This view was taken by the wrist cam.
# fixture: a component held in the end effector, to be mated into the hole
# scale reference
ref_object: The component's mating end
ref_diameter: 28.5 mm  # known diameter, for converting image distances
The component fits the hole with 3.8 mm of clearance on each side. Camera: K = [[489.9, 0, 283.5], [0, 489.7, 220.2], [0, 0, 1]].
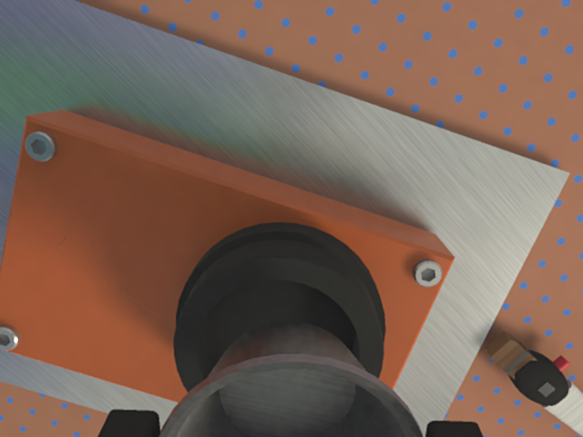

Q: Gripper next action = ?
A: Swing the component's rear end 3° left, pivoting on its leading end. Then guide it straight in.
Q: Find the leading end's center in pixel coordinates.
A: x=287, y=386
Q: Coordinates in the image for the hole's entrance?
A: x=278, y=354
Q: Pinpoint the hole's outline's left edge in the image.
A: x=197, y=349
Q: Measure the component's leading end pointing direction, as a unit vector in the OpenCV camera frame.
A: [-0.02, -0.29, 0.96]
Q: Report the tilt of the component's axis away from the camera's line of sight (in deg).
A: 36°
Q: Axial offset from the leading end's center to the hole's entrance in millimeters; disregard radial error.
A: 12.6 mm
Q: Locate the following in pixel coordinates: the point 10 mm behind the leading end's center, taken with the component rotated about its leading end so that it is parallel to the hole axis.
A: x=285, y=420
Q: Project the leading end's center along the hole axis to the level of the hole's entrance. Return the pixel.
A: x=288, y=351
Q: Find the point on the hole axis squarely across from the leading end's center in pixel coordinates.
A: x=275, y=390
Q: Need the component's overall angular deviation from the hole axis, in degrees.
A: 3°
